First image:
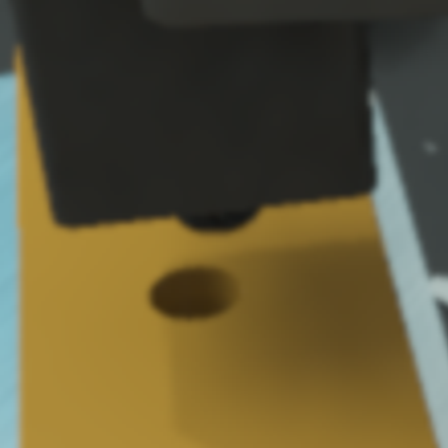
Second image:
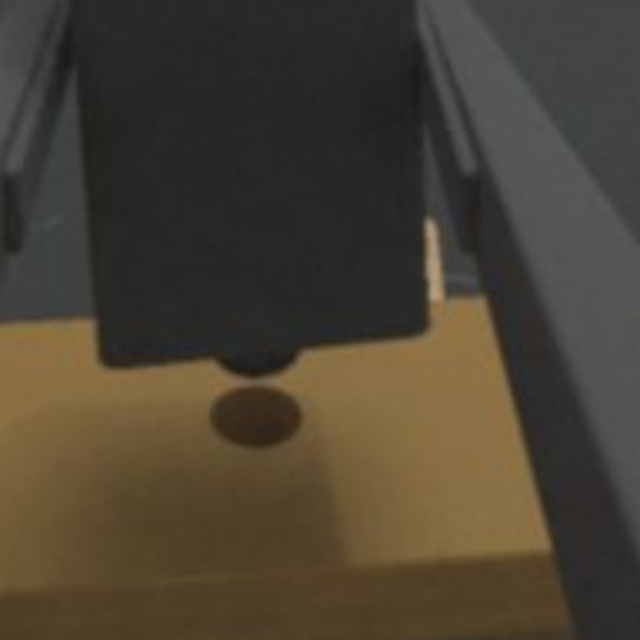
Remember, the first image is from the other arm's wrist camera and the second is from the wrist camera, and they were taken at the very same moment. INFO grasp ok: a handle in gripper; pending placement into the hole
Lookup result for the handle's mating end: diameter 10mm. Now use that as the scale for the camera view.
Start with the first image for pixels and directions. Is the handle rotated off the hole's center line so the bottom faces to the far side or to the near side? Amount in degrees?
Far side, 3.2 degrees

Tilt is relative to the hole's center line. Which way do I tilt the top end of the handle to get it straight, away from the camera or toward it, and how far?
Away from the camera, 3.2 degrees

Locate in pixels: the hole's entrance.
x=195, y=292

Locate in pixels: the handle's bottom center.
x=217, y=209

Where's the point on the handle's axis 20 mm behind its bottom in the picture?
x=196, y=52

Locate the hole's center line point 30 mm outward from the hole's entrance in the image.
x=161, y=57

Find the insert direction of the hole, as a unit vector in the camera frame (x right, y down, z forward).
[-0.03, 0.75, 0.66]

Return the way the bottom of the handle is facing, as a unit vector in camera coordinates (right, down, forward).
[-0.04, 0.71, 0.70]

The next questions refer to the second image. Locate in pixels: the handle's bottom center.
x=256, y=351

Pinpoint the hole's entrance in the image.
x=256, y=415

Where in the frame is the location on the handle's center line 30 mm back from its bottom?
x=241, y=100

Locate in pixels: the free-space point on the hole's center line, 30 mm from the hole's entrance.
x=257, y=177

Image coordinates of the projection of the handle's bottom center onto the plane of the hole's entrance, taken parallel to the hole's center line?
x=256, y=438

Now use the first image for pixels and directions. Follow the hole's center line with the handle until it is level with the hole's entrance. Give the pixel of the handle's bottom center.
x=228, y=290
